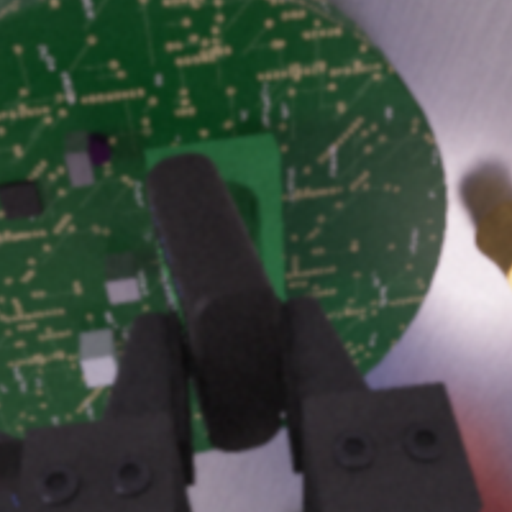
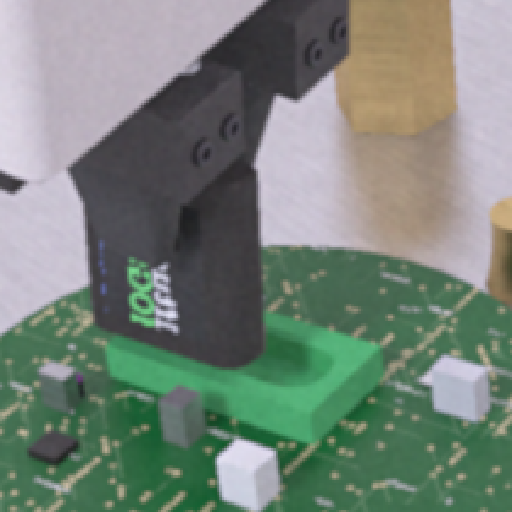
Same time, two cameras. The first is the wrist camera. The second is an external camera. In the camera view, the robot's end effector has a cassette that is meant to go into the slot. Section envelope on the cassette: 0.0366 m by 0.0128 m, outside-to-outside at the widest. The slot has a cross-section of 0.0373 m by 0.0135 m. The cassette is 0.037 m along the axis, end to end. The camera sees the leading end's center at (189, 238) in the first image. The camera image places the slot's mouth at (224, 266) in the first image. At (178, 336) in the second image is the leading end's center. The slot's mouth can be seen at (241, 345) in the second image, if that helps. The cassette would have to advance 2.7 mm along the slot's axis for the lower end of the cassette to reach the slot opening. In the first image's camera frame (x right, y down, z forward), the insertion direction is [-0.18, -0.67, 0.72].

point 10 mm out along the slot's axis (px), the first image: (232, 299)
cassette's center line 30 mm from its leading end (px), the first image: (230, 347)
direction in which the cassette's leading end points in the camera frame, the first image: [-0.27, -0.66, 0.70]
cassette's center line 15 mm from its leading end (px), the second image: (173, 265)
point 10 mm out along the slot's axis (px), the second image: (236, 300)
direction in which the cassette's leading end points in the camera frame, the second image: [0.02, 0.89, 0.45]
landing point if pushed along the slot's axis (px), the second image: (179, 348)
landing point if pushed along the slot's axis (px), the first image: (188, 230)

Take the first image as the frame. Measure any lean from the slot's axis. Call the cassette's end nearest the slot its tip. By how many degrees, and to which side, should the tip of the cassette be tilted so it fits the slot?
6° to the right

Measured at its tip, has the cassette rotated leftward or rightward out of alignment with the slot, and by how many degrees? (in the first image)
Leftward, 6°

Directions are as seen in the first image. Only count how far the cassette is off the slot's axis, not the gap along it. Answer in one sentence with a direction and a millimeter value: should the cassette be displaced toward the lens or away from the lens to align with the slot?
It should be displaced 10.5 mm away from the lens.

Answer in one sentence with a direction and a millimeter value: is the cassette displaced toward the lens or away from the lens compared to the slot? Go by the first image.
It is displaced 10.5 mm toward the lens.
